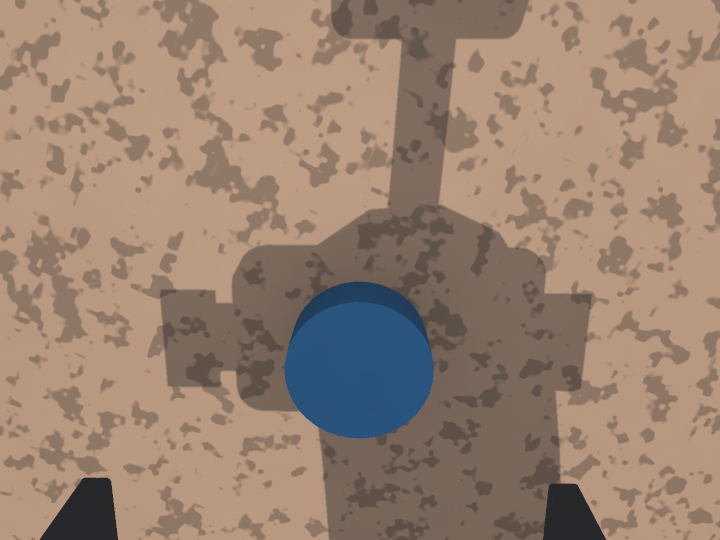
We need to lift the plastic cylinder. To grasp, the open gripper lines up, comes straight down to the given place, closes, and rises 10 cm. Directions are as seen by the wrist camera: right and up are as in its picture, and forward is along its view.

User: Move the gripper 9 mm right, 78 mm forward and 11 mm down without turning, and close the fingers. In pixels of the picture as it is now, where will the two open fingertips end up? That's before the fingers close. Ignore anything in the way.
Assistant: [229, 462] and [505, 466]

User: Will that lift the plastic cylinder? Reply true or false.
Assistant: false

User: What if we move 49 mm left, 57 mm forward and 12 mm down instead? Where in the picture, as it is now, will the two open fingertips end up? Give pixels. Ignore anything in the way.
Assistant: [30, 486] and [335, 490]

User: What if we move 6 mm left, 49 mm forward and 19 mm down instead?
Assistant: [158, 518] and [475, 522]

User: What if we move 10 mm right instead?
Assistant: [161, 517] and [586, 523]

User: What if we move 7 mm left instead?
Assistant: [87, 517] and [511, 523]

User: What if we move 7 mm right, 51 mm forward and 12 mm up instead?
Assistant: [205, 415] and [519, 418]
